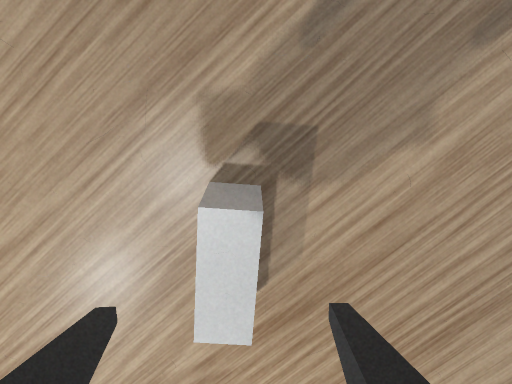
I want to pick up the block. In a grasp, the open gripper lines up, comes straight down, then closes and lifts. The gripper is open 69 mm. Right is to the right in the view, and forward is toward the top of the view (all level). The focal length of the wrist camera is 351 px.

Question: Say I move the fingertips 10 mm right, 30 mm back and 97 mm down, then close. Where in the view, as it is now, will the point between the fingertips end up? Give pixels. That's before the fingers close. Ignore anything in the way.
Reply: (253, 256)

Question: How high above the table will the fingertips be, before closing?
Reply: 14 mm

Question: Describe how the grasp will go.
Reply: It's held firmly, and lifts cleanly.

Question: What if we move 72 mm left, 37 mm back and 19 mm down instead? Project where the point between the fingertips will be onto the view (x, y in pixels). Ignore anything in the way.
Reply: (50, 362)

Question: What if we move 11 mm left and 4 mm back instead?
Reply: (188, 321)

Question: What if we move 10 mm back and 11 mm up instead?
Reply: (221, 364)

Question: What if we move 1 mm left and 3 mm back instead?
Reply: (220, 320)

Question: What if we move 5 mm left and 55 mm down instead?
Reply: (221, 242)

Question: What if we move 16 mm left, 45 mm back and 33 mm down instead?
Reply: (195, 354)
